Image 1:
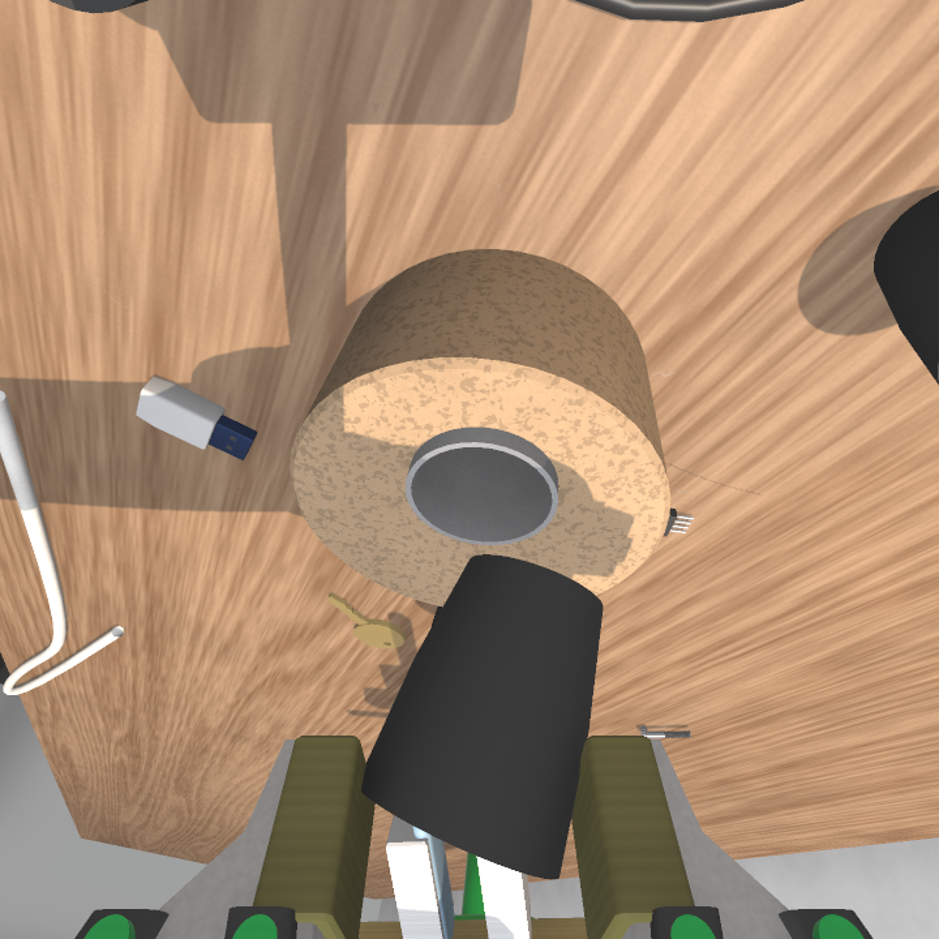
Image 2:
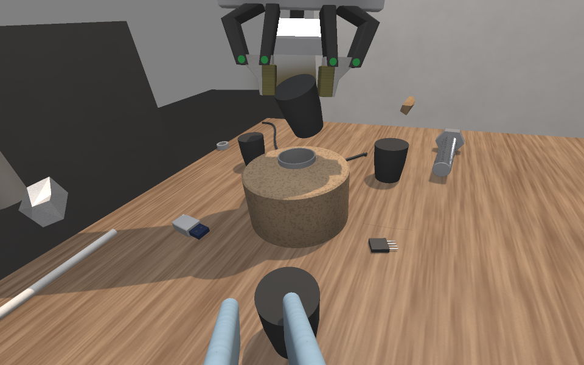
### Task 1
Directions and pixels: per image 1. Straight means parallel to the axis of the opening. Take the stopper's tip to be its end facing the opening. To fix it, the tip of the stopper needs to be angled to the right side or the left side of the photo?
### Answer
It needs to be angled to the left side.

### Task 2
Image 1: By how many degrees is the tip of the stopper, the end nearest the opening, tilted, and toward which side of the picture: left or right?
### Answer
14° to the right

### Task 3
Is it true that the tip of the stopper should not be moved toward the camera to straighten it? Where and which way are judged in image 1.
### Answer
Yes

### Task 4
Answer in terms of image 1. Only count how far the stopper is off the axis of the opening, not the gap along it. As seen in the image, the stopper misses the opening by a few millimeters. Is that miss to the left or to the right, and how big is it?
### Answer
To the right, 12 mm

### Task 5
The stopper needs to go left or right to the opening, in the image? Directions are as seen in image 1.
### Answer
Left

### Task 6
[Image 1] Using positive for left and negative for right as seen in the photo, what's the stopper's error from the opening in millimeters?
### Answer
-12 mm

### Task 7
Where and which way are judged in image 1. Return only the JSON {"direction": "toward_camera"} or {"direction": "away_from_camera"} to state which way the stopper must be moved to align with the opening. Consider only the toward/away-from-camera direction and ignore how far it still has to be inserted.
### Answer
{"direction": "away_from_camera"}
